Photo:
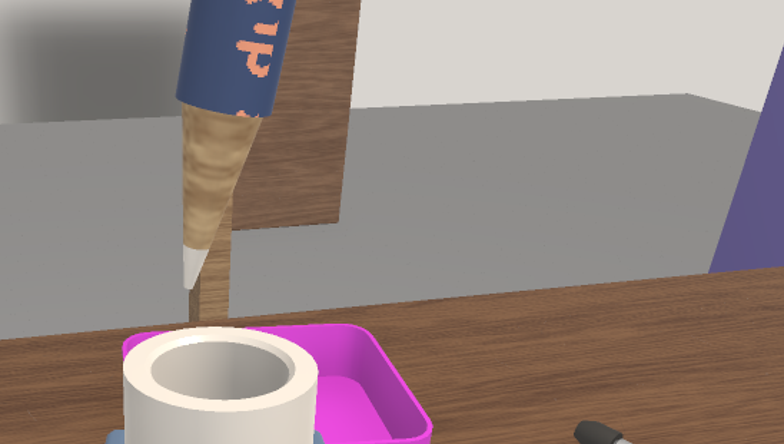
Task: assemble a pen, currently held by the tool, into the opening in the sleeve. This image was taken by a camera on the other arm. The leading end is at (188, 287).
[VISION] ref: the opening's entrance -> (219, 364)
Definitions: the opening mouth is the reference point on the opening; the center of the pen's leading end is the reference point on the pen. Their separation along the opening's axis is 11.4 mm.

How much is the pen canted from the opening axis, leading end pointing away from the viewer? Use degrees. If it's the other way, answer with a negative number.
+2.8
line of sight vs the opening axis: 64.5°
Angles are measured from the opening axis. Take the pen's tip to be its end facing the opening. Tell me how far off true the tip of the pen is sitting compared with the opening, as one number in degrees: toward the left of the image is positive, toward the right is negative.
9.7°
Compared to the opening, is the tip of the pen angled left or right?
Left.
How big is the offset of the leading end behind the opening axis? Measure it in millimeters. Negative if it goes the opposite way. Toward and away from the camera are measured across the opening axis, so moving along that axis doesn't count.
-2.8
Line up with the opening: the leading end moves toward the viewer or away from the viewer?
away
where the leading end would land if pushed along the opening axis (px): (187, 373)
